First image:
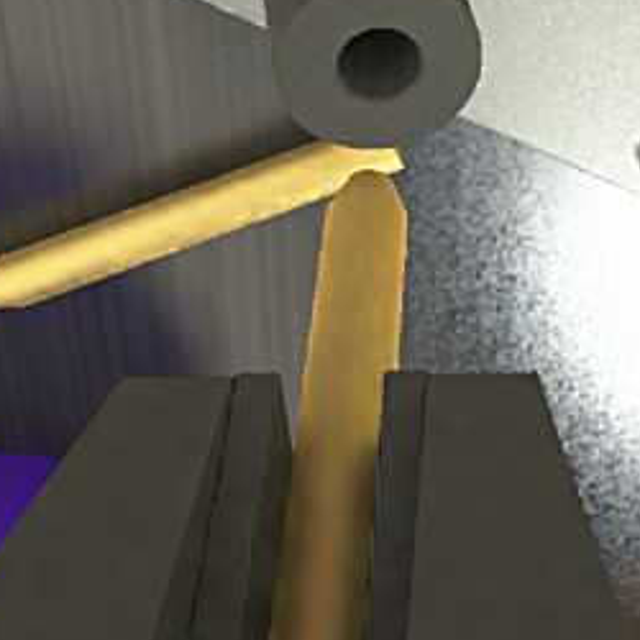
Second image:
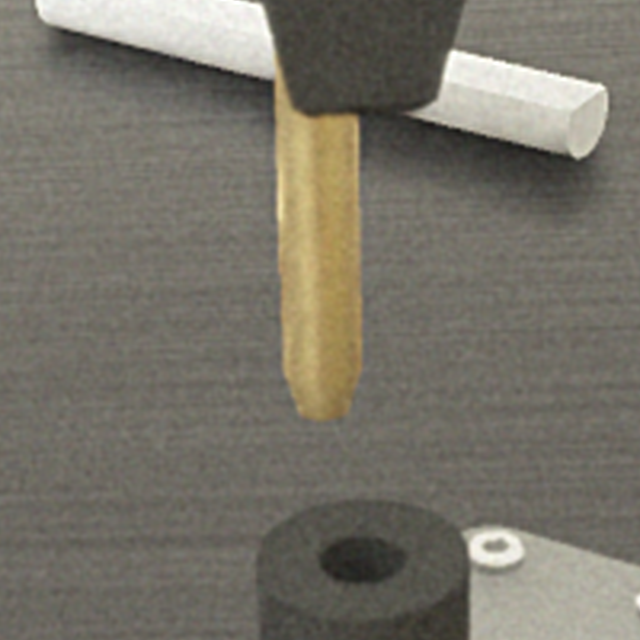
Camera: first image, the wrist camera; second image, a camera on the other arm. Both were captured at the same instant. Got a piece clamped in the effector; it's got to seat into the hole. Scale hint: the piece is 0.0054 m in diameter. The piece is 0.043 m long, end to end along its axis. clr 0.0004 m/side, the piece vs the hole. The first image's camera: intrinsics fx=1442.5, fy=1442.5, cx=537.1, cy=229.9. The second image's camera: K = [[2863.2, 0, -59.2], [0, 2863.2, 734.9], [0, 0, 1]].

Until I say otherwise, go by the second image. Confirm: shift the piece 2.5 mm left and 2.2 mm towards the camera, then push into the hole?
Not yet. That move goes the wrong way. Tilt the piece's back end 11 degrees towards the camera, pivoting on its tip. Shift the piece 2.5 mm right and 2.2 mm towards the camera. Then push it straight in.
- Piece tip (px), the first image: (369, 188)
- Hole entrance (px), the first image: (380, 66)
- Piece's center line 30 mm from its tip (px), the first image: (333, 548)
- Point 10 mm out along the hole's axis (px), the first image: (400, 148)
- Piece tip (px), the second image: (323, 412)
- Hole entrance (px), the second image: (362, 557)
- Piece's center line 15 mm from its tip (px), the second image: (318, 202)
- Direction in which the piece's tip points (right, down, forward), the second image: [0.08, 0.89, 0.44]
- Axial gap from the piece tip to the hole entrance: 10.9 mm
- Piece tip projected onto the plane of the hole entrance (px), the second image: (327, 541)
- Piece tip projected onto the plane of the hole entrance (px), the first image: (350, 96)
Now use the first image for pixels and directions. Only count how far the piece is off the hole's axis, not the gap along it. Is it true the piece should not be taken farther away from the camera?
Yes
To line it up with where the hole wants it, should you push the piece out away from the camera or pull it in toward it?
Pull in
